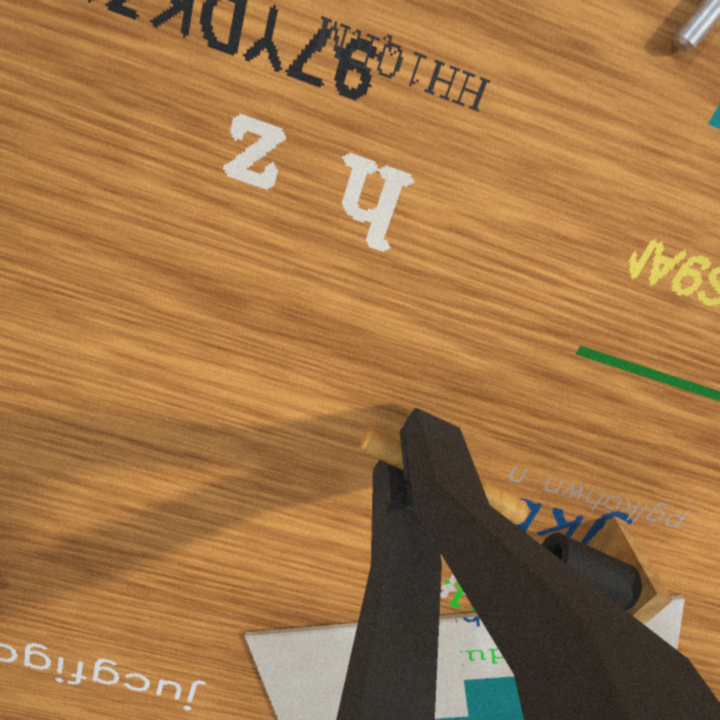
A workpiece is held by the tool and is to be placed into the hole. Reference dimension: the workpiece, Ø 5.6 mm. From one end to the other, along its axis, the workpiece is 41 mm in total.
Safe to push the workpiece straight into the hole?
No. Tilt the workpiece's back end 3.5 degrees toward the viewer, pivoting on its leading end. Shift the workpiece 5.9 mm toward the bottom of the picture and 3.3 mm toward the viewer. Then push it straight in.
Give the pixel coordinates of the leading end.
x=522, y=513
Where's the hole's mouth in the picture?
x=552, y=555
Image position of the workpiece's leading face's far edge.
x=517, y=512
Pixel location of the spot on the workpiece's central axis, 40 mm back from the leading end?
x=369, y=440
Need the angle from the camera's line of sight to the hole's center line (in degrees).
53.9 degrees
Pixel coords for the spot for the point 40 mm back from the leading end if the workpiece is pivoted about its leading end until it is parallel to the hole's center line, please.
x=370, y=445
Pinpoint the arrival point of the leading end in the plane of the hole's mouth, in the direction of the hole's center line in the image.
x=552, y=527
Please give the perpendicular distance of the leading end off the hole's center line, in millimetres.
6.7 mm
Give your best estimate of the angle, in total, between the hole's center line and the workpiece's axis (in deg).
3.8 degrees
